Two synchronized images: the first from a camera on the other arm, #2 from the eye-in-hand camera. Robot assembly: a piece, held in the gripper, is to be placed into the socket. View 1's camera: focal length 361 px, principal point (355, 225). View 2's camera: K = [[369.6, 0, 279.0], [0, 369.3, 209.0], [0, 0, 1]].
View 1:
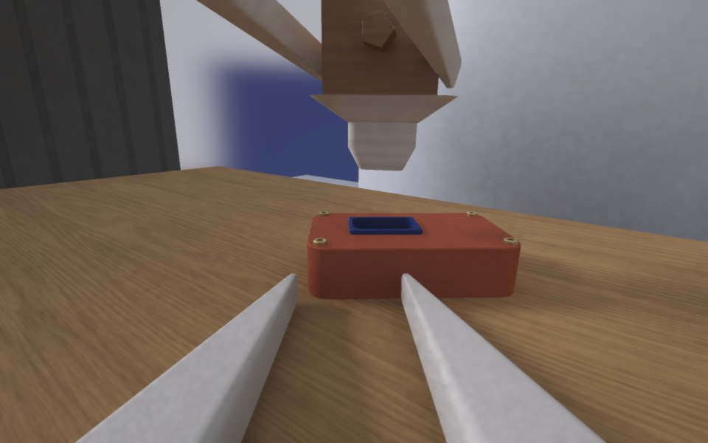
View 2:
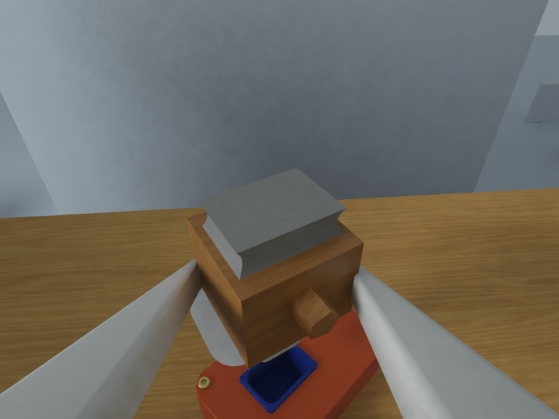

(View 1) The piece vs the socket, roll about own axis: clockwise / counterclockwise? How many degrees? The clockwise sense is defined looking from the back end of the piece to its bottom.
Clockwise, 13°
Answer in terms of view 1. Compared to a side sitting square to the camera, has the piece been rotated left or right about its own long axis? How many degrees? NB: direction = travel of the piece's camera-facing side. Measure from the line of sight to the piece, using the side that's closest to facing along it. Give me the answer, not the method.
Left, 6°
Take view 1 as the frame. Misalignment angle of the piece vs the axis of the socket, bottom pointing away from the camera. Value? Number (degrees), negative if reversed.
0
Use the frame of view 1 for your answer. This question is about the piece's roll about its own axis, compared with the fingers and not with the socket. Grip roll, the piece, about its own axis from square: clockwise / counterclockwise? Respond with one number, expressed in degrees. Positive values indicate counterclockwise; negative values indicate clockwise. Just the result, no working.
31
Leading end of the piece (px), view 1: (381, 168)
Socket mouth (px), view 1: (383, 222)
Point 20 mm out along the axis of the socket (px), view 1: (385, 179)
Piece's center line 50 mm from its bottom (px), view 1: (386, 42)
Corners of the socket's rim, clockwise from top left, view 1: (351, 217), (410, 217), (418, 228), (353, 228)
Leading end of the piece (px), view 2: (274, 341)
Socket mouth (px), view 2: (278, 370)
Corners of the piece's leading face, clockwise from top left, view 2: (247, 341), (285, 321), (300, 342), (262, 364)
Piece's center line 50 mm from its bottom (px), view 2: (272, 258)
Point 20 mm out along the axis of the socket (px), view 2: (278, 346)
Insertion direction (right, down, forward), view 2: [0.00, 0.79, 0.62]
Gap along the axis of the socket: 25 mm
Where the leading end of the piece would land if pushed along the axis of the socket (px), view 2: (274, 371)
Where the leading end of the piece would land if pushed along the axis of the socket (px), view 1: (379, 222)
